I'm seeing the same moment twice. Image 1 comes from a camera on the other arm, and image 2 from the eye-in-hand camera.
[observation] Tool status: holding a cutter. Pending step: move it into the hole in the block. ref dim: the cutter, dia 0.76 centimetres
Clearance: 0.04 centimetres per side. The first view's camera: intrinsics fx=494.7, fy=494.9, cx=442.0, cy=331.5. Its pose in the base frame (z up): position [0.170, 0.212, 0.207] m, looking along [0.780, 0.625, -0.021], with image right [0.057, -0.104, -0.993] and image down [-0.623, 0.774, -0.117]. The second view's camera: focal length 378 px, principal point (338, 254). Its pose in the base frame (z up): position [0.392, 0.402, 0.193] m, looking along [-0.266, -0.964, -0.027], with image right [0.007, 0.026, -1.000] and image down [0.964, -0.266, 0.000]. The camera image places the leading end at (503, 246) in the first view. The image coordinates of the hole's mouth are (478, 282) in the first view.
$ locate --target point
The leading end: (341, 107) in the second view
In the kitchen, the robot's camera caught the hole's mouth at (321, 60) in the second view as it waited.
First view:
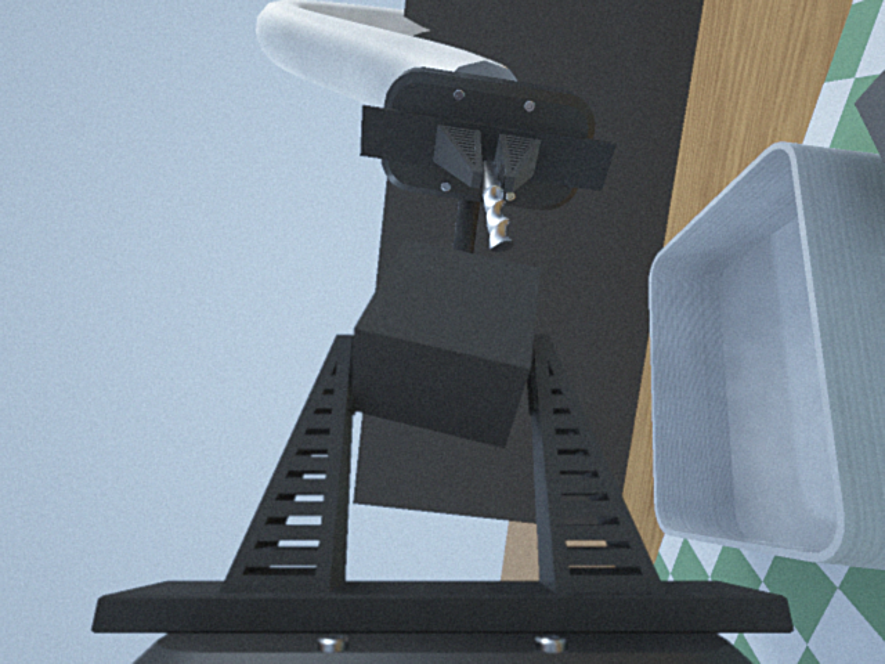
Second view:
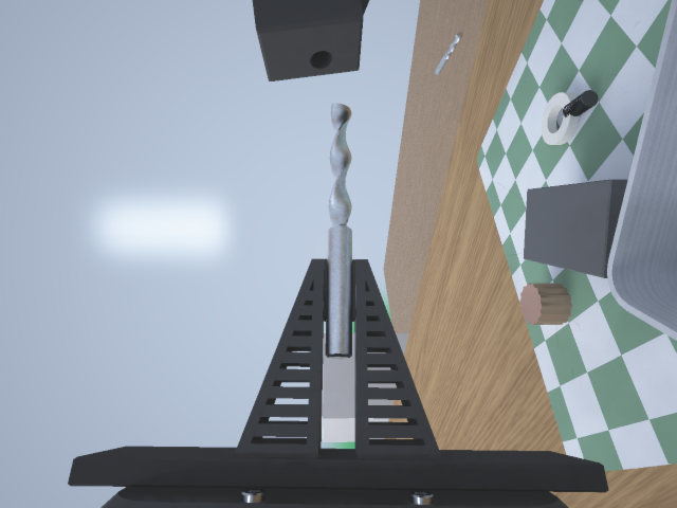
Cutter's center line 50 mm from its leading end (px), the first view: (493, 194)
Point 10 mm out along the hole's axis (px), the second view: (325, 82)
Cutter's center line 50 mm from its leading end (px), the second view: (340, 232)
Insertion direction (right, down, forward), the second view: [-0.15, -0.95, 0.26]
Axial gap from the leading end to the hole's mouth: 20.2 mm
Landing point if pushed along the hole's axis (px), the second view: (332, 61)
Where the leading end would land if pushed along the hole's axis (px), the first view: (494, 281)
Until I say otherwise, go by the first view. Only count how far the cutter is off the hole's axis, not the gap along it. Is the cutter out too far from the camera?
No
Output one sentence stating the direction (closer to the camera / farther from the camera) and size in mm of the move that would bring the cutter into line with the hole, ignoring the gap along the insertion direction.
Move it 1.5 mm farther from the camera.
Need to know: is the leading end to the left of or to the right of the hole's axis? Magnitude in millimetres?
Right, 4.1 mm
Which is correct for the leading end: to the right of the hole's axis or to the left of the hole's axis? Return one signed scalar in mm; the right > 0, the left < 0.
4.1
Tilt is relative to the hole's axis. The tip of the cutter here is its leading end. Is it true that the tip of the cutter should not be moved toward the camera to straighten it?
Yes
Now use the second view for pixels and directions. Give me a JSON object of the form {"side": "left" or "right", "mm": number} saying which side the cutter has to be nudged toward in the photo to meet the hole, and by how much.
{"side": "left", "mm": 4.0}
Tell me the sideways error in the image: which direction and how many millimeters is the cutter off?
Right, 4.0 mm
